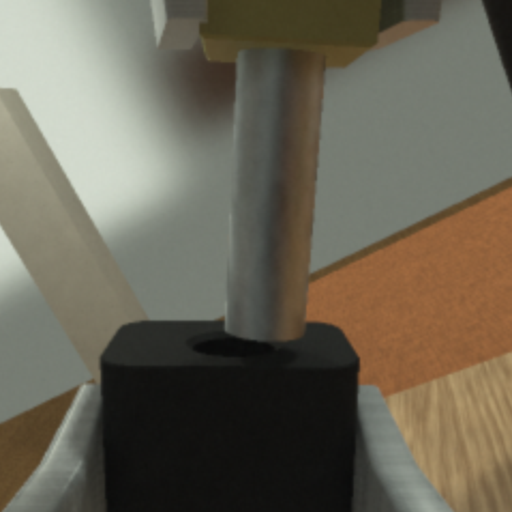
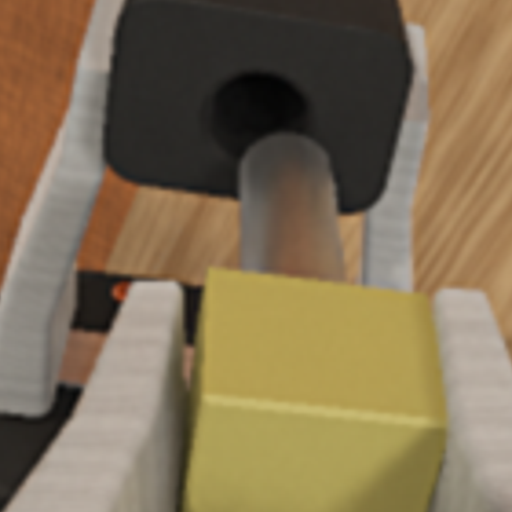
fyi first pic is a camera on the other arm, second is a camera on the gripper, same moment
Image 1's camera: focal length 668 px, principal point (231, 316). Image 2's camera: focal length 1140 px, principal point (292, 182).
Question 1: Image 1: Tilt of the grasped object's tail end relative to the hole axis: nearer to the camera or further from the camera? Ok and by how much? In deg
0°

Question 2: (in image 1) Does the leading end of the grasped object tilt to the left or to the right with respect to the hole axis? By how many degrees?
3° left

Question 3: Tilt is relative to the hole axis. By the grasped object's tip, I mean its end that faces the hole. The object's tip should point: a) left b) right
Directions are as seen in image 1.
b

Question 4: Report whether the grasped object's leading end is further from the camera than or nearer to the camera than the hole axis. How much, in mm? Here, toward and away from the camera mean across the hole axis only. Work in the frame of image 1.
5.0 mm nearer

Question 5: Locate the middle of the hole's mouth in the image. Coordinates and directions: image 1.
(233, 342)

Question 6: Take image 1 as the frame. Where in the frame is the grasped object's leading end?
(264, 330)

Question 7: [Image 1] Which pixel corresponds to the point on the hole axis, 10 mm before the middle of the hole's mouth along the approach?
(234, 280)

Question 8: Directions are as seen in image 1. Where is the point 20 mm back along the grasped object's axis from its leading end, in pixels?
(272, 193)

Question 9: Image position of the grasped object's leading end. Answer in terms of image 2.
(285, 174)

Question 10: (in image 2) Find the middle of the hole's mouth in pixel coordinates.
(258, 122)

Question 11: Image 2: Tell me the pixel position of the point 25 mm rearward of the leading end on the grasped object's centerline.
(293, 286)

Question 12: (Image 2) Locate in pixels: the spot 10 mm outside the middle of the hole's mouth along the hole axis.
(255, 158)

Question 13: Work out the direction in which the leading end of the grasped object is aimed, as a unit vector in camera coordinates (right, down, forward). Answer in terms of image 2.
[-0.04, -0.50, 0.86]

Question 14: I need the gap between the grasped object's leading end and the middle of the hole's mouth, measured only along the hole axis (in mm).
3.4

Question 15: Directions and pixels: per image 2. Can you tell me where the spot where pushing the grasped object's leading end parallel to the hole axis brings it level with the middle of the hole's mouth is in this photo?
(285, 161)

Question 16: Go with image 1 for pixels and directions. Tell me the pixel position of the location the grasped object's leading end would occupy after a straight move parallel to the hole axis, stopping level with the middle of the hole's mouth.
(264, 352)

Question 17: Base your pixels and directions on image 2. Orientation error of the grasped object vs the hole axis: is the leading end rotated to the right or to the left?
left

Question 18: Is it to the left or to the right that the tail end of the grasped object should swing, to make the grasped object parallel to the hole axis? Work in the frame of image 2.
left

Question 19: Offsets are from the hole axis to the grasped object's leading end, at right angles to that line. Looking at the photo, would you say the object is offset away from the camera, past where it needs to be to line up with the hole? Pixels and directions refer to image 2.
Yes

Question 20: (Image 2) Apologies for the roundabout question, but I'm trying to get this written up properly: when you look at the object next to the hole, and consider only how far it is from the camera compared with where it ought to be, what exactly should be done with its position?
Move it closer to the camera

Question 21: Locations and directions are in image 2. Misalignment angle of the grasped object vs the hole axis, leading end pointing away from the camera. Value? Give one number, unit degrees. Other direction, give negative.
-1
